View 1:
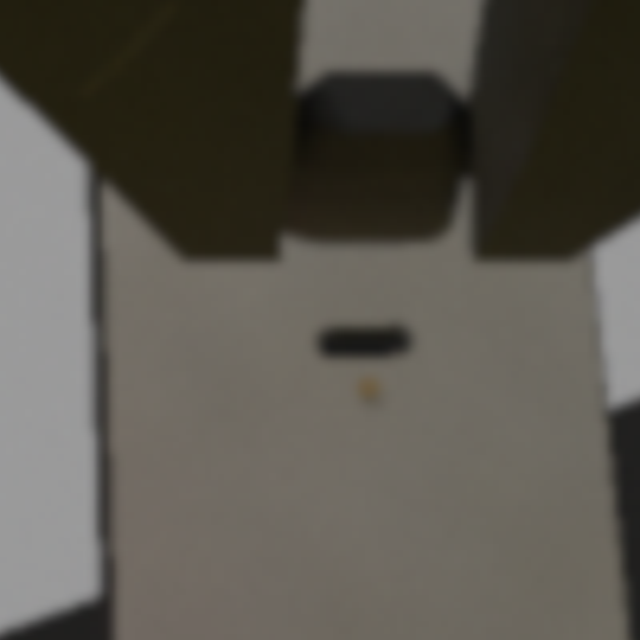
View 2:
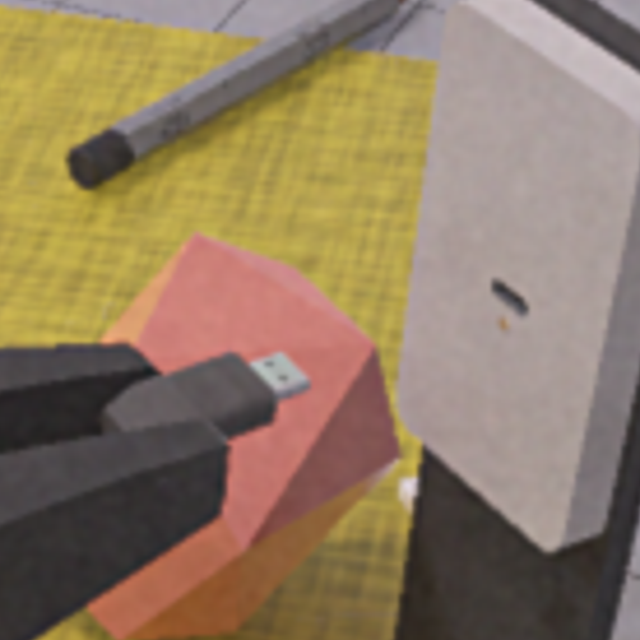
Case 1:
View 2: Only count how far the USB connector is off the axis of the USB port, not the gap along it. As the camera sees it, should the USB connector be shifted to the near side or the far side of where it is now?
the near side
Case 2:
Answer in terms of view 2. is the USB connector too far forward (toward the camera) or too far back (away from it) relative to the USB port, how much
too far back, 3 mm
